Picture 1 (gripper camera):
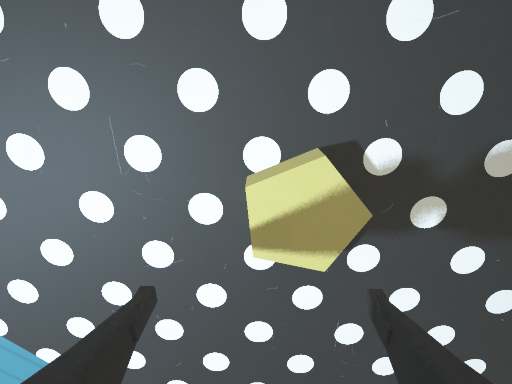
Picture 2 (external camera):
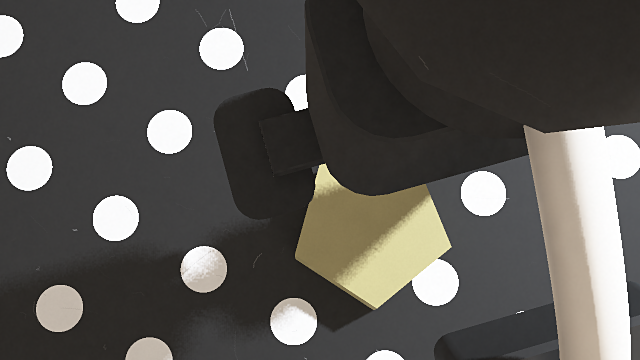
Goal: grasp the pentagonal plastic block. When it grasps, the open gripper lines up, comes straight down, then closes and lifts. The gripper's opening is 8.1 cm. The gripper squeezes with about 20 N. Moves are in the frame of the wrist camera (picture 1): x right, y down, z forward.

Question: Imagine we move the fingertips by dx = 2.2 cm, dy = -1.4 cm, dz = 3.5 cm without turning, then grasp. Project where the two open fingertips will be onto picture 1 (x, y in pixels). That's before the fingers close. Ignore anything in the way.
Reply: (223, 240) and (378, 241)

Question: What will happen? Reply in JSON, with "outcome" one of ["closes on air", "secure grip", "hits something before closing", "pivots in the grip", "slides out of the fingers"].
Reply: {"outcome": "secure grip"}
